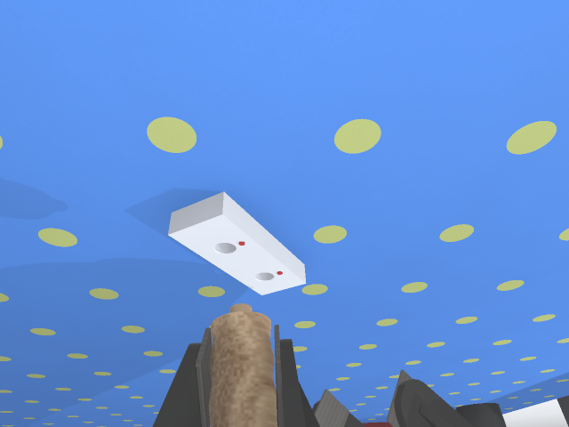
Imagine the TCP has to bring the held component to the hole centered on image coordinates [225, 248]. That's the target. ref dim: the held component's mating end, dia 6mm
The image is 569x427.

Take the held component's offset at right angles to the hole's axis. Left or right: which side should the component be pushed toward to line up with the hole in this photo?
left

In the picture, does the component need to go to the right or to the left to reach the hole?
It needs to go to the left.

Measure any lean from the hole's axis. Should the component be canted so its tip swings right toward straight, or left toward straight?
Right

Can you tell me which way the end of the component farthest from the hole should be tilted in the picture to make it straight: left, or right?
Left

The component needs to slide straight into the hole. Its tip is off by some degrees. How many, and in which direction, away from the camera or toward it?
5.8 degrees, away from the camera.

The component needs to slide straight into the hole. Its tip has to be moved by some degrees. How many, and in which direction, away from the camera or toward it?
5.8 degrees, toward the camera.

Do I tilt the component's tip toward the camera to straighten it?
Yes.

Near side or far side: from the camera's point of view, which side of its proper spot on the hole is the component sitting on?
Near side

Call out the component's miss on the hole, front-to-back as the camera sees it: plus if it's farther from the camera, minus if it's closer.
-7.0 mm

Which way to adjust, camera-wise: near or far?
Far.
